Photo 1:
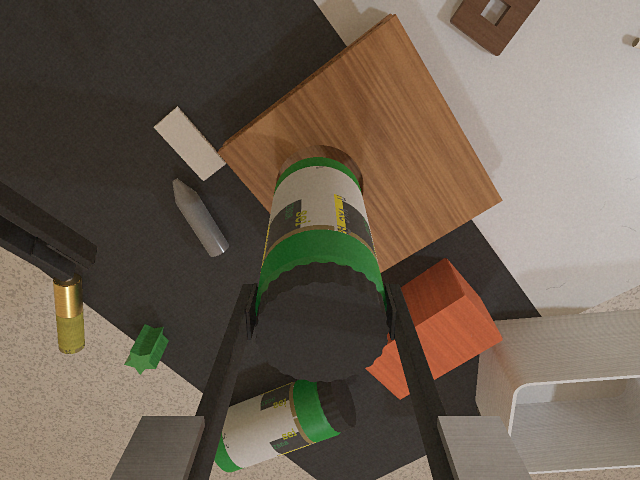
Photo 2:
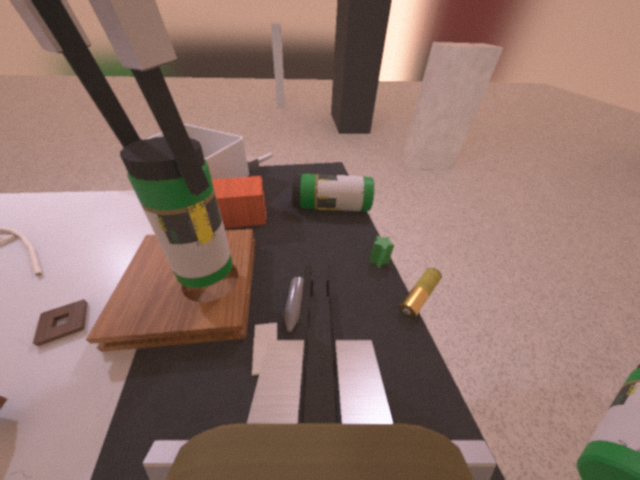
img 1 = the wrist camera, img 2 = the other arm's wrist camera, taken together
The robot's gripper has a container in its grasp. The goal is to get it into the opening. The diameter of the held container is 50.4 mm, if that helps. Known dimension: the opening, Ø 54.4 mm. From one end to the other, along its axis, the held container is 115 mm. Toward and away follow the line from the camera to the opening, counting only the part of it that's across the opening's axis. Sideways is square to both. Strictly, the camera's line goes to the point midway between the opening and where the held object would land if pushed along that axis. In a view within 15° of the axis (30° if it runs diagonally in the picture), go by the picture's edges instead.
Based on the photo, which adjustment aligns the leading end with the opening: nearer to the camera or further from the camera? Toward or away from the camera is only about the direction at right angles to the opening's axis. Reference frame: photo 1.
Further
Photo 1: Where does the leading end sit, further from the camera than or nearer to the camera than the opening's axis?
Nearer
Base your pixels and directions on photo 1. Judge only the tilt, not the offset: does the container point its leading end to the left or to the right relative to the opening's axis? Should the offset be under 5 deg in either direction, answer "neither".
neither
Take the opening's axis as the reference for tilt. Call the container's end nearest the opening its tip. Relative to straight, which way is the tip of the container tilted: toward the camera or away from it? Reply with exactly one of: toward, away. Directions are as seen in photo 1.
toward
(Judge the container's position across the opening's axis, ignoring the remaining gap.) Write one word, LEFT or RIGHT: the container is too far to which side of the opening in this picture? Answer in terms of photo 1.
LEFT
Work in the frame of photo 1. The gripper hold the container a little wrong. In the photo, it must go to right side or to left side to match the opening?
Right side
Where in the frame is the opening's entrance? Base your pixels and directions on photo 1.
[319, 188]
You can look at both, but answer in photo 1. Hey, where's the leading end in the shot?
[317, 197]
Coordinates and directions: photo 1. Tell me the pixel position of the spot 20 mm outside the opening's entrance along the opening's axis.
[319, 200]
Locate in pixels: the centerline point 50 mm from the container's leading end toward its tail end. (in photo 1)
[319, 241]
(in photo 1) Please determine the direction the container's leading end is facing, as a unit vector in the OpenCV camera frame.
[-0.02, -0.52, 0.86]
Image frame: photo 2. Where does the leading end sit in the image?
[205, 268]
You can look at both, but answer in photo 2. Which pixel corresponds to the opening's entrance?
[210, 279]
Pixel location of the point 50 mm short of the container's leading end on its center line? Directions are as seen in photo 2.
[190, 226]
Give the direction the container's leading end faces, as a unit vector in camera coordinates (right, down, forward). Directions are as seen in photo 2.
[-0.04, 0.77, 0.64]
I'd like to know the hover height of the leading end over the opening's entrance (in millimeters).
18.3 mm
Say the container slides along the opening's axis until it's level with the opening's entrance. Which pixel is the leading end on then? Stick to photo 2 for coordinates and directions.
[210, 280]
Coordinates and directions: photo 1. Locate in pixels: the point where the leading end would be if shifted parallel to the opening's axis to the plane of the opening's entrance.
[317, 185]
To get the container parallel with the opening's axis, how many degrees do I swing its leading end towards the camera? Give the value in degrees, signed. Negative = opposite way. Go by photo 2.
-2
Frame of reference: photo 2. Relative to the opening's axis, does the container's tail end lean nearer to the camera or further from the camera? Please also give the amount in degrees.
Further, 2 deg
